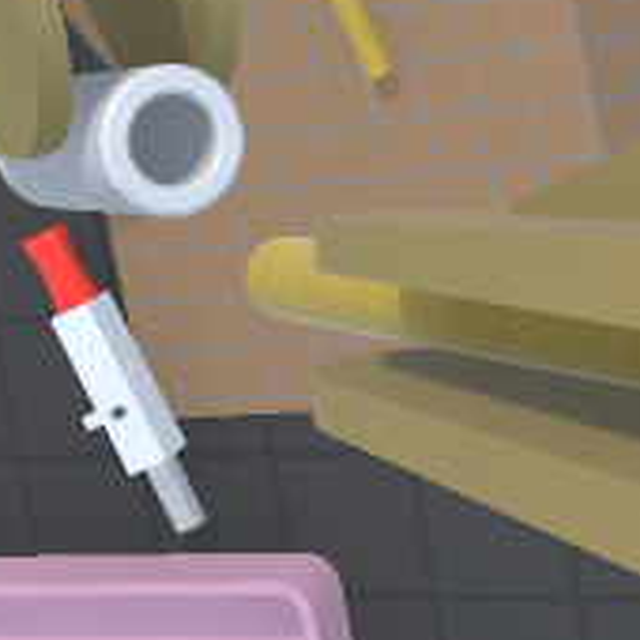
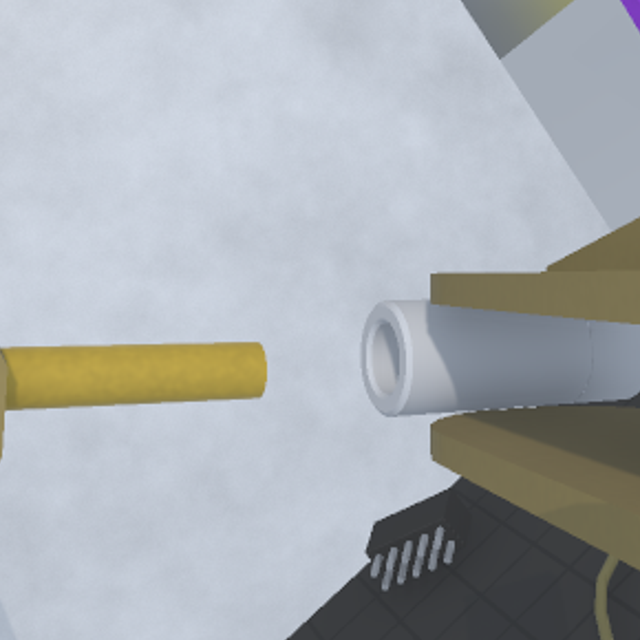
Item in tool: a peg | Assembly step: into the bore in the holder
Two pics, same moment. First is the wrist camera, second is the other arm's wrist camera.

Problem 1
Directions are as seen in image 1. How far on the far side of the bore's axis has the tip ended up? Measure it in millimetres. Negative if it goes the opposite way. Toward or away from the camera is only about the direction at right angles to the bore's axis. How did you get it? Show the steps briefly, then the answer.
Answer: Image 1: tip at (283, 277), bore at (175, 140)
Image 2: tip at (257, 370), bore at (382, 358)
Let g be the gap along the axis, d the offset away from image 1's camera, and s the offset downward in image 1
s ≈ 7.8 mm
In image 1 it looks 6.1 mm out along the axis: 0.36 g + 0.93 d - 0.09 s = 6.1
In image 2 it looks 10.5 mm out along the axis: 0.91 g + 0.19 d + 0.38 s = 10.5
Solving: g = 7.3 mm, d = 4.5 mm
Answer: 4.5
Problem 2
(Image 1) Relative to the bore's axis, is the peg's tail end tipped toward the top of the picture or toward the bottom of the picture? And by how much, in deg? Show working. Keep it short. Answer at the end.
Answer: Tip at (283, 277)
30 mm back along its center line: (546, 316)
If it were straight, that would be at (553, 313)
The difference has a component of 3.3 px toward the bottom of the picture
At about 22.21 px/mm, that's 3.3 / 22.21 = 0.1 mm
Its tail end leans asin(0.1 / 30) = 0° that way
Answer: 0°
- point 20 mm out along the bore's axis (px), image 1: (312, 137)
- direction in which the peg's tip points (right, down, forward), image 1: [-0.46, 0.01, 0.89]
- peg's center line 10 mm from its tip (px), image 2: (136, 374)
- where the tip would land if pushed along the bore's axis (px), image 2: (339, 366)
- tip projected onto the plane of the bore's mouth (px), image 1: (235, 270)
